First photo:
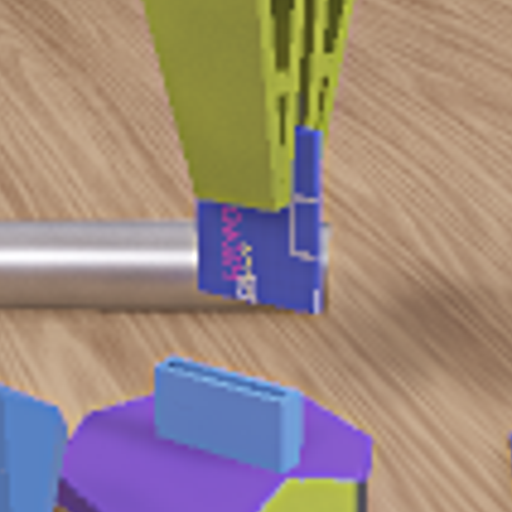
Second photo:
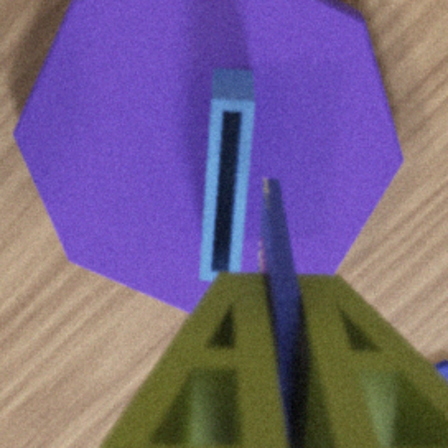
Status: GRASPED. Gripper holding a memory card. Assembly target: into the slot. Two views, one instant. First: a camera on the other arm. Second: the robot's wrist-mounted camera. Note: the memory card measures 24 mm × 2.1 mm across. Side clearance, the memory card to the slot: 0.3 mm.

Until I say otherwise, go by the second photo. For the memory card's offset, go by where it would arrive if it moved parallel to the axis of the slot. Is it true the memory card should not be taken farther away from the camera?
Yes
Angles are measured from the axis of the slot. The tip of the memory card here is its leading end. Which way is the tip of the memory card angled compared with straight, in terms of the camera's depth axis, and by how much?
Away from the camera, 2°
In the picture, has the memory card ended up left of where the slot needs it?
No
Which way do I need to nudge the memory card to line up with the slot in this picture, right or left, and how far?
Left, 5 mm
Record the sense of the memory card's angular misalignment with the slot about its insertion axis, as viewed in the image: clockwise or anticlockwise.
anticlockwise
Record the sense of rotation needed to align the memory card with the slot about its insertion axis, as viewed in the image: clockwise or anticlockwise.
clockwise
